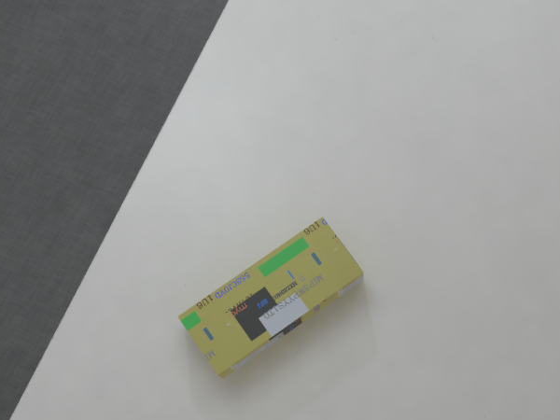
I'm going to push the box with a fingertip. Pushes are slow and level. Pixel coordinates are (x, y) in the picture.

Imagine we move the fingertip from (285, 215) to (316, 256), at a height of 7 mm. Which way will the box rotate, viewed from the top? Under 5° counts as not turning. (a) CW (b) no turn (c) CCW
a
